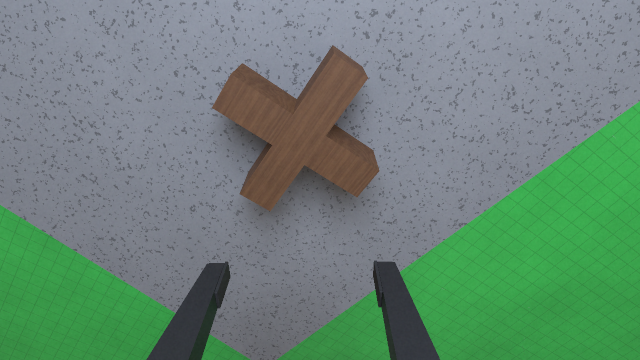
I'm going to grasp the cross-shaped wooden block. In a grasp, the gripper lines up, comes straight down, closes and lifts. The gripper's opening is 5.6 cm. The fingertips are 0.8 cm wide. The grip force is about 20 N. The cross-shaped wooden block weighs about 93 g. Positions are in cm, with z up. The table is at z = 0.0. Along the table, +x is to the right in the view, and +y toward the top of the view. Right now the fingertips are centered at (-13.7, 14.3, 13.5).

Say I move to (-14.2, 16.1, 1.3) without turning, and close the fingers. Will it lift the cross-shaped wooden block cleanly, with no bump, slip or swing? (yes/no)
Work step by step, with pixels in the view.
Open fingertips: (259, 123) and (344, 122)
Their height above the table: 1.3 cm
Way in: a finger hits the cross-shaped wooden block at (253, 133).
Answer: no

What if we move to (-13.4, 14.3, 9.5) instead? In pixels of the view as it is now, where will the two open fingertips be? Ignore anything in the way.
(254, 213) and (370, 212)

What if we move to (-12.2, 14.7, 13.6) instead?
(266, 263) and (412, 262)

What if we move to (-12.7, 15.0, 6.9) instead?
(273, 176) and (377, 175)

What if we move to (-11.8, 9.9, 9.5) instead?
(290, 282) and (394, 282)
